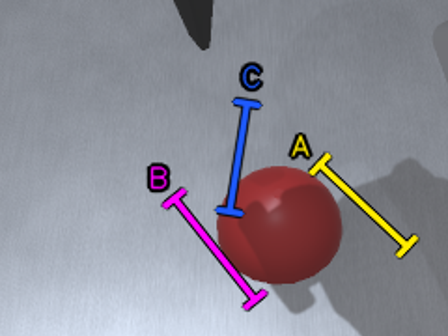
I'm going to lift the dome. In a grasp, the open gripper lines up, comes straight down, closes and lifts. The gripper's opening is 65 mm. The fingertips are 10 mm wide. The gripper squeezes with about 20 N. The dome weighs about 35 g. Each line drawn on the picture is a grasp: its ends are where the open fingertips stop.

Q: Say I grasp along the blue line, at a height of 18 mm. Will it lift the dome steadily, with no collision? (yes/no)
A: no
